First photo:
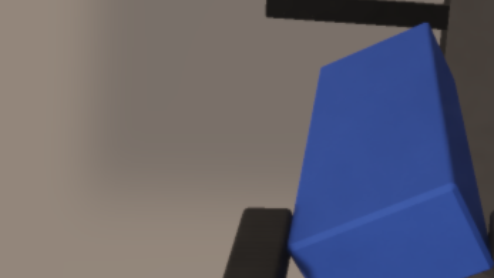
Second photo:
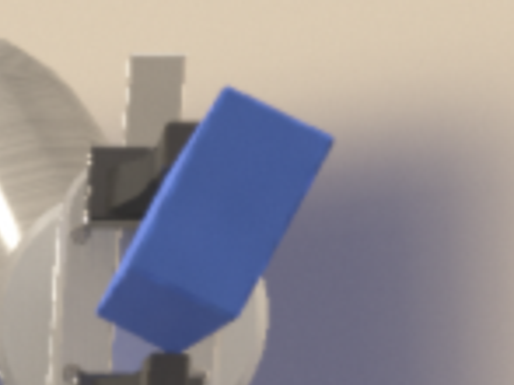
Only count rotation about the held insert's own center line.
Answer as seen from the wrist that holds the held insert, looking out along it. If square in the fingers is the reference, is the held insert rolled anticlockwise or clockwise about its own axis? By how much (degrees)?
25° anticlockwise
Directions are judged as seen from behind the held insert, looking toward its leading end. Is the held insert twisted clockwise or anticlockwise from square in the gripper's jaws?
anticlockwise
